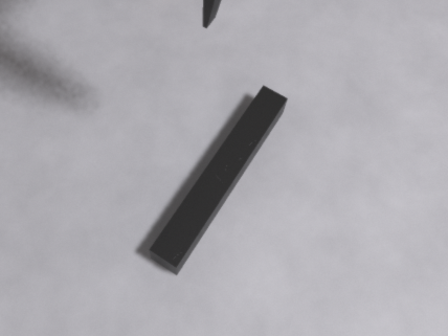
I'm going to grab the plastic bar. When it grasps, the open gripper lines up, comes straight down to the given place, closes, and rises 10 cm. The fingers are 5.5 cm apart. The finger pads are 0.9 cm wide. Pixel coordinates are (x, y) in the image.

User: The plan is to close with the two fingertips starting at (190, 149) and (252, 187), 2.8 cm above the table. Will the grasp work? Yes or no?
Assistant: No
